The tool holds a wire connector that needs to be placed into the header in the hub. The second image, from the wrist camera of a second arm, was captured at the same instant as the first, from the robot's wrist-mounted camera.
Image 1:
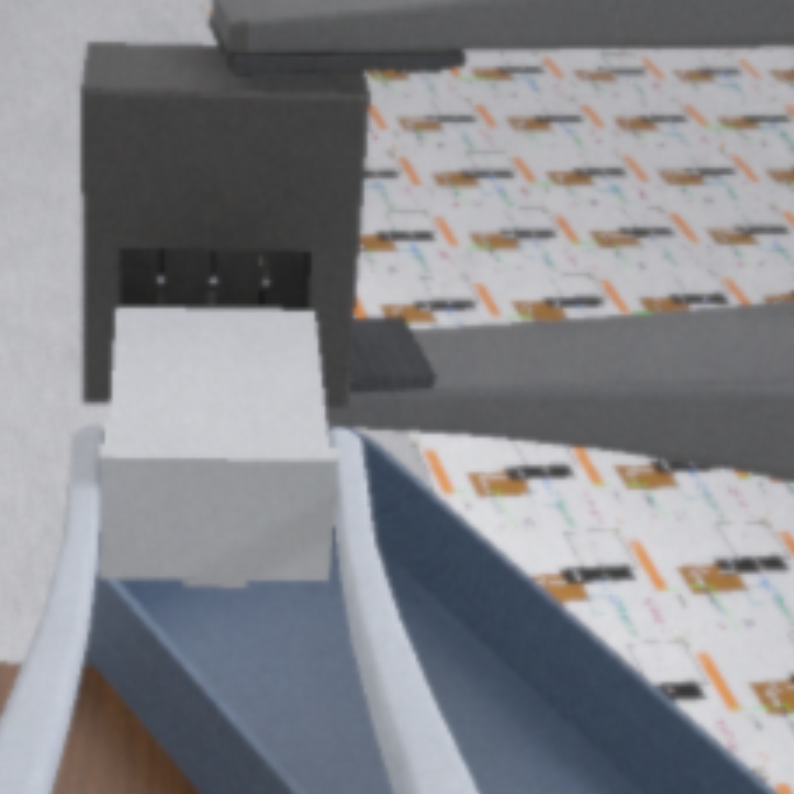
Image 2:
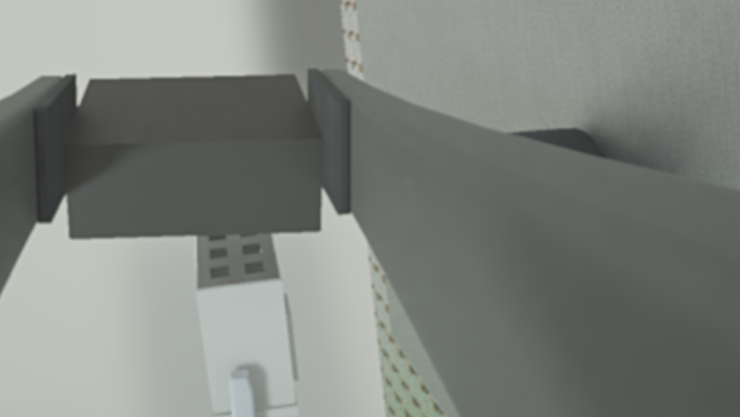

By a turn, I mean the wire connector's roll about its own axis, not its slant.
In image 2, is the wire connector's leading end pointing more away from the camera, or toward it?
Toward
